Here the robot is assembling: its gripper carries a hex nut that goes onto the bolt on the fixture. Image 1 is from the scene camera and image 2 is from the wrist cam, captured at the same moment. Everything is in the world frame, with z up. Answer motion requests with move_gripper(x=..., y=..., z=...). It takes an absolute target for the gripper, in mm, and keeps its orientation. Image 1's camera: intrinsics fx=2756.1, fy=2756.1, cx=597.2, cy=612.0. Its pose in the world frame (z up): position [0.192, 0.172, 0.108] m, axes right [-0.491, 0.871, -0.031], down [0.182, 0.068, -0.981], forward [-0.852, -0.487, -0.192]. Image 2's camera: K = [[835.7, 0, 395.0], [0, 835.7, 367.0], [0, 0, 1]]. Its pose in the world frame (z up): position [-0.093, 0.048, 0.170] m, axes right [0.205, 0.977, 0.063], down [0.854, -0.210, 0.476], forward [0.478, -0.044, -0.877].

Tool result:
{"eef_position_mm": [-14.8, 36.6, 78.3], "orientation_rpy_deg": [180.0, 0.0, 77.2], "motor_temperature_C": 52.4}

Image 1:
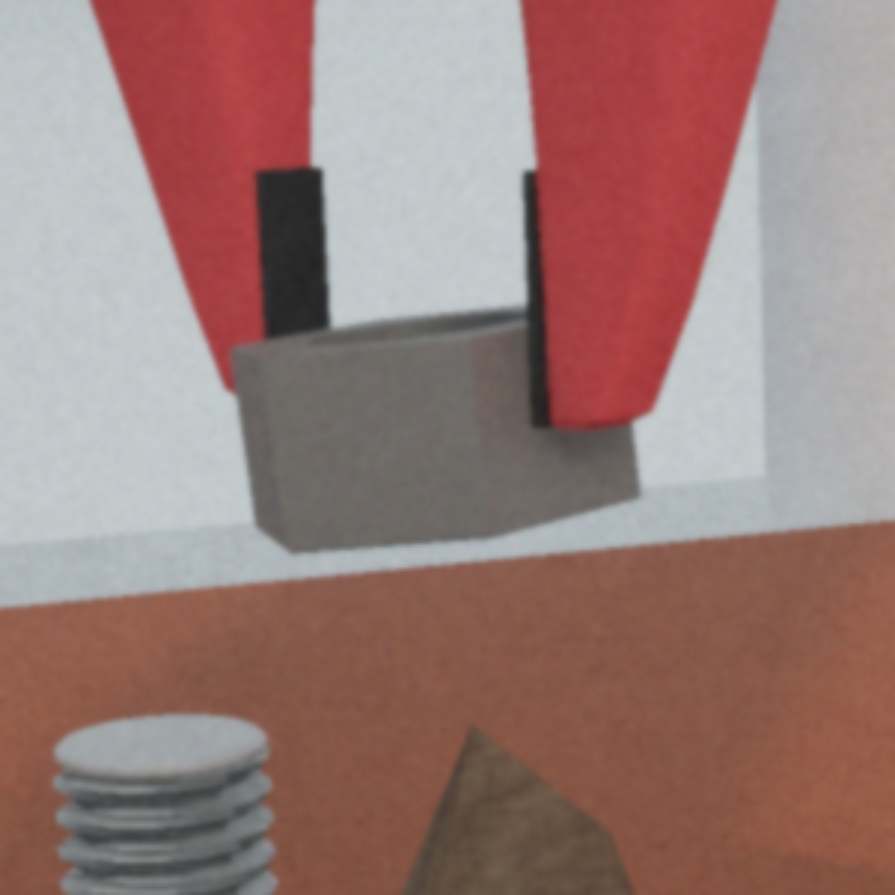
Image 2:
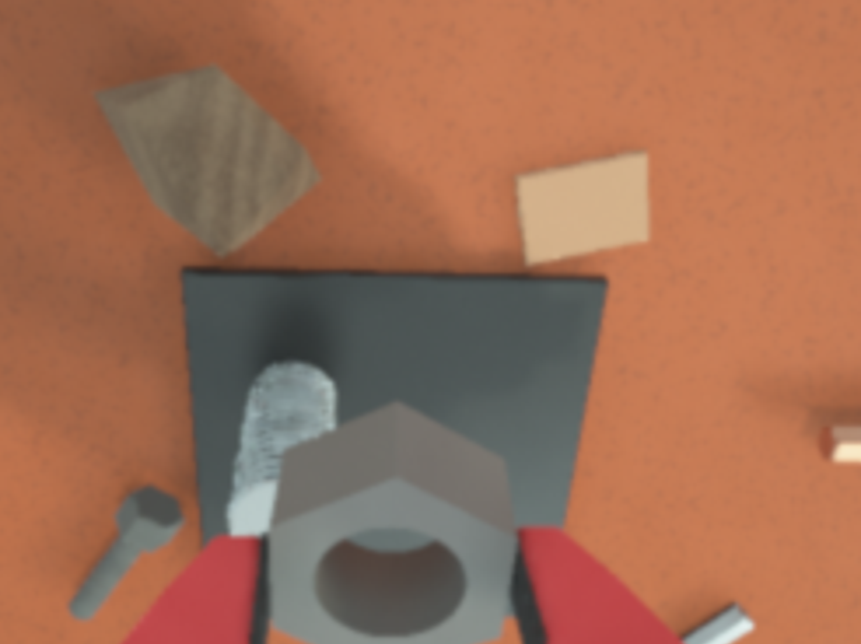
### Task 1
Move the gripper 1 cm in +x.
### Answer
move_gripper(x=-4.8, y=36.6, z=78.3)
